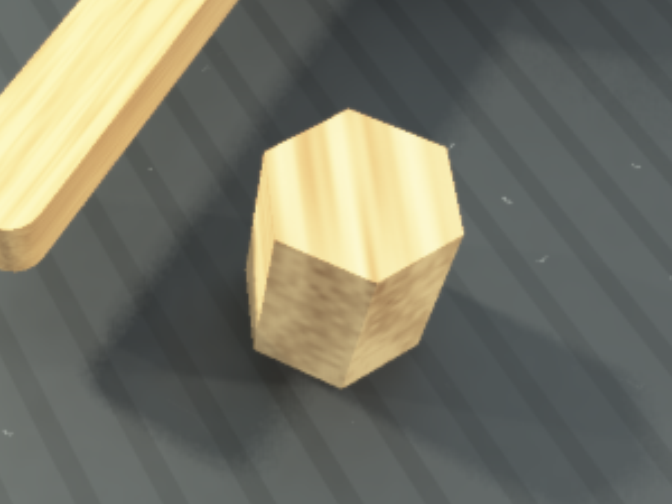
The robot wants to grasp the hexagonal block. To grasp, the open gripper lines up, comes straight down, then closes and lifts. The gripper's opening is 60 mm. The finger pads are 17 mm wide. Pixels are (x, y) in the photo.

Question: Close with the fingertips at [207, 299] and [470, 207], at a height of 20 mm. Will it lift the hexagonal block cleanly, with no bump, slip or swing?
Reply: Yes.
